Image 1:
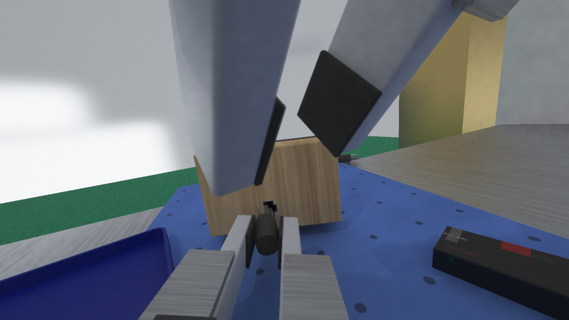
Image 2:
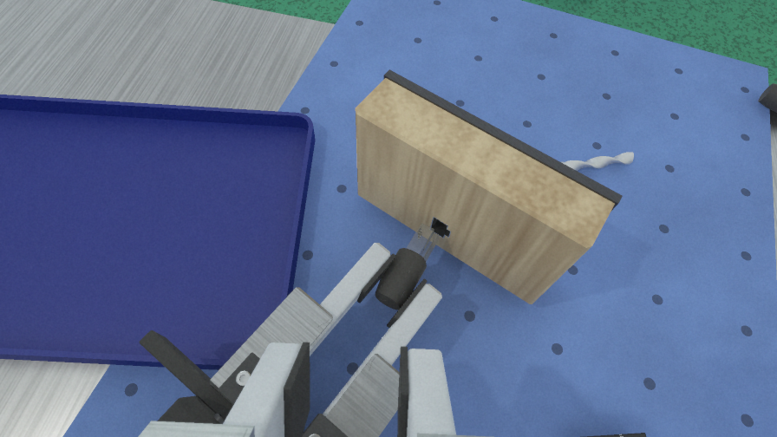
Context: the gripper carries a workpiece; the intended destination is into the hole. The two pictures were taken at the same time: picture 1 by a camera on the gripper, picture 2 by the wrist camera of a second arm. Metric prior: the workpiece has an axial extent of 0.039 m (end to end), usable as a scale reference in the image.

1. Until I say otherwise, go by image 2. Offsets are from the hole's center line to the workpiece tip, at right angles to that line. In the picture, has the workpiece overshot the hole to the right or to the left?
It has overshot to the left.

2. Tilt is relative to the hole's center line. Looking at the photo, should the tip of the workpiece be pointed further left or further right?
It should be pointed further right.

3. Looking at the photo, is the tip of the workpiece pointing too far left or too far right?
It's pointing too far left.

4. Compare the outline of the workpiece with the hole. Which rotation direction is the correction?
Clockwise

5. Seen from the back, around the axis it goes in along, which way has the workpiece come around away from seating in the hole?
Counterclockwise
